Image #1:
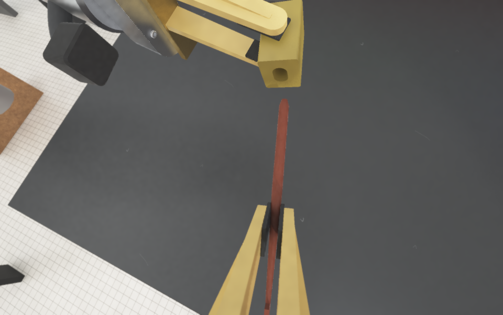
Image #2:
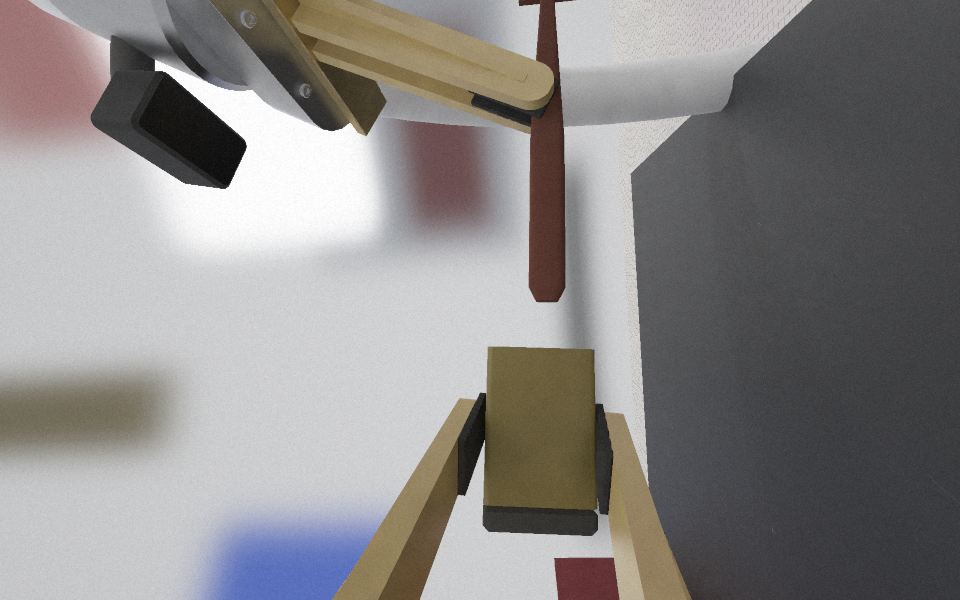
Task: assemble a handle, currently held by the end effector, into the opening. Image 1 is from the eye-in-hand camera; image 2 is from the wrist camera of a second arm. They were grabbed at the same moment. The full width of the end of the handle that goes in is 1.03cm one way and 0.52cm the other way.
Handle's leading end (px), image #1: (284, 101)
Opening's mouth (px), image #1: (280, 75)
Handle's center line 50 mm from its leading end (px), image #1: (277, 192)
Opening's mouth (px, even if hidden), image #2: (537, 351)
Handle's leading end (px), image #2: (547, 301)
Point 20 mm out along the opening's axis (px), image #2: (537, 278)
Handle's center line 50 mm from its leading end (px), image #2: (547, 138)
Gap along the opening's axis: 14.4 mm
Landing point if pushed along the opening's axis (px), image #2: (546, 353)
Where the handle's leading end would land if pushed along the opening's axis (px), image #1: (286, 77)
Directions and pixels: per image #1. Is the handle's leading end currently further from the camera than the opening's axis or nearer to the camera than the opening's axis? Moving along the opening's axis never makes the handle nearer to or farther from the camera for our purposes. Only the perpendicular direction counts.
Further
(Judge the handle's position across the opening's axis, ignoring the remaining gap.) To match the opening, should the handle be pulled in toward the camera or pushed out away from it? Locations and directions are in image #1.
Pulled in
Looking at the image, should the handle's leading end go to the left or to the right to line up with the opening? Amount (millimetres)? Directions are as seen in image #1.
Left, 3.5 mm
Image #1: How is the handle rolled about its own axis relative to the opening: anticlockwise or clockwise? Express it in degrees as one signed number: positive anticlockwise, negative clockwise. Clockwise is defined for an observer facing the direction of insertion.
-7.3
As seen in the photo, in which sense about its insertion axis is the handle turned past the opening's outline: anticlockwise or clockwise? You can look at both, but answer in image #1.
clockwise
